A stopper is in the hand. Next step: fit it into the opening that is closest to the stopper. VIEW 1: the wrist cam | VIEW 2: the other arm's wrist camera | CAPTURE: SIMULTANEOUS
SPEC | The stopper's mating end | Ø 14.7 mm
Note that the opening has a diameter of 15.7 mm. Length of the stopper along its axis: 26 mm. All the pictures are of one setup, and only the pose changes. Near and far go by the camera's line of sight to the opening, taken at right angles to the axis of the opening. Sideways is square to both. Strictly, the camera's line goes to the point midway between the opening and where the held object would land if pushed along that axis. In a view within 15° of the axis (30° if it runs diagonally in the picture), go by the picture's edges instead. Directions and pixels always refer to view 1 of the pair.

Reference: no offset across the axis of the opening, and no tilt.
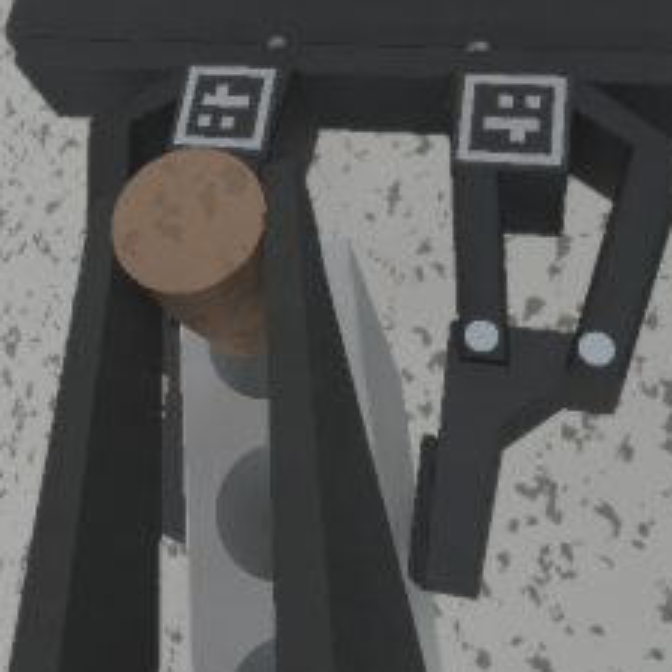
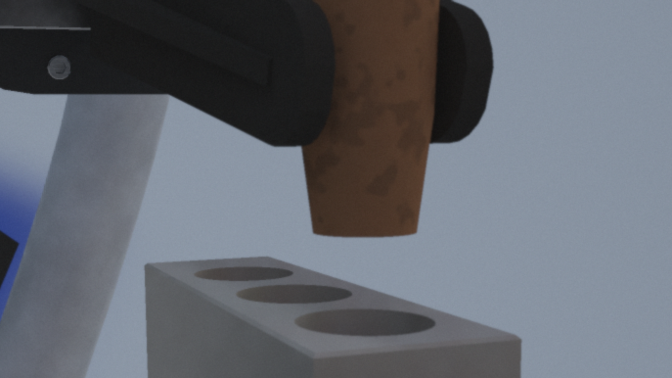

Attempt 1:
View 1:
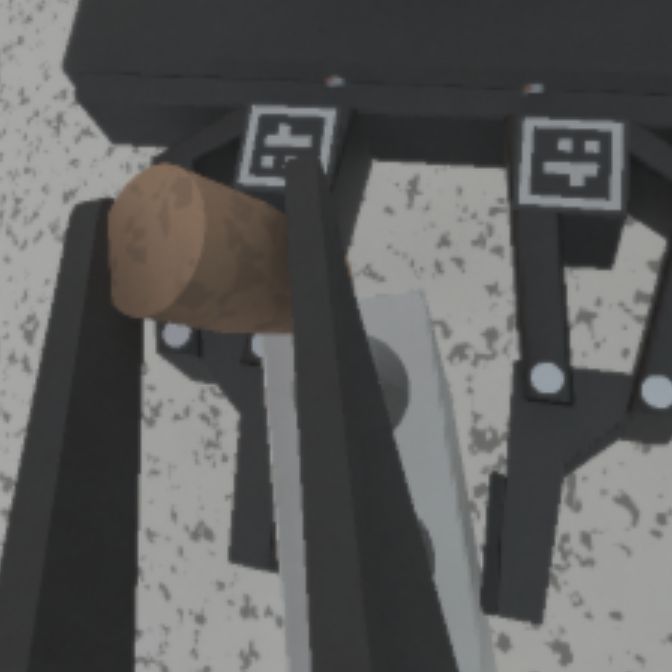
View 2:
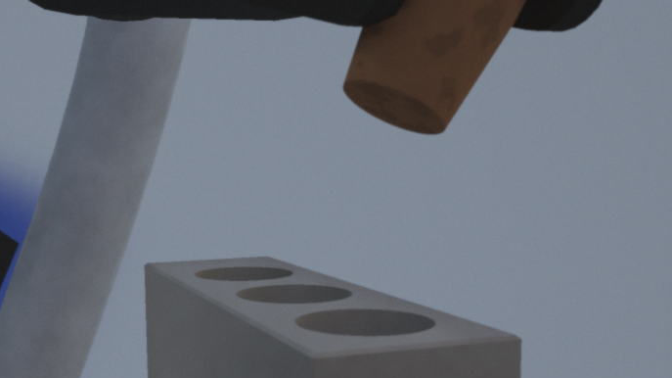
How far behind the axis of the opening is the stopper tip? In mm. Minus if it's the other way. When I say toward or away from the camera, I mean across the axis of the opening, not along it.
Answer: 5.8

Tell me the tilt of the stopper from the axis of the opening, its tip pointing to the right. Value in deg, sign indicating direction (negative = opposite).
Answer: 28

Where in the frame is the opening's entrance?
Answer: (350, 389)

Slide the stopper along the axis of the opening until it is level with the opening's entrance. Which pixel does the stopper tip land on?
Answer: (343, 344)

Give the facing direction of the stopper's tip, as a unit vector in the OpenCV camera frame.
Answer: [0.70, 0.27, 0.66]

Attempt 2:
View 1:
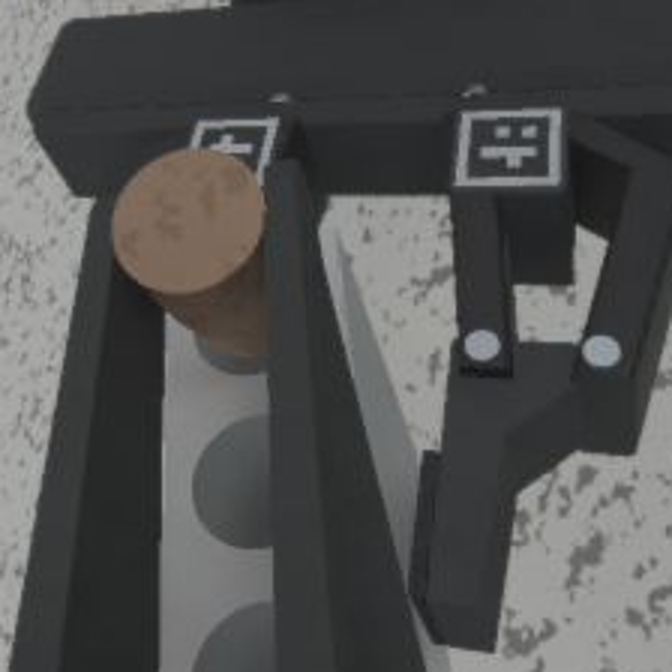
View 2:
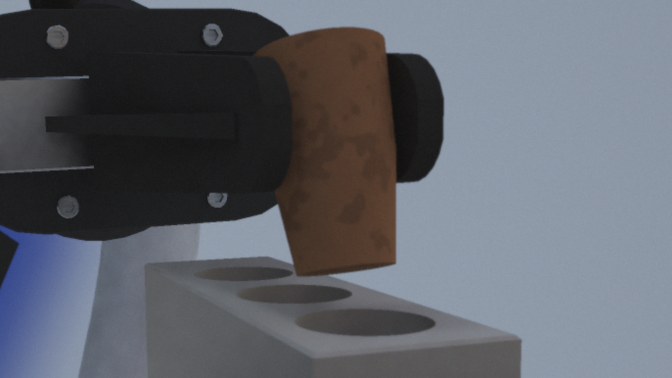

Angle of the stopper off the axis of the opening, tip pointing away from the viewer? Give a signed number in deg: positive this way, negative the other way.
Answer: 14

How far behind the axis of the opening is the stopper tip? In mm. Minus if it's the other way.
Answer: -2.7

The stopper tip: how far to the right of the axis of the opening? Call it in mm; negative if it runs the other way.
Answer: 0.1

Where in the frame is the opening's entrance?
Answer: (253, 320)

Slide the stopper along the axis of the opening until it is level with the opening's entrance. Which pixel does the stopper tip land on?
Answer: (261, 335)

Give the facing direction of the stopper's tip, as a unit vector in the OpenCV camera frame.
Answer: [0.27, 0.48, 0.83]
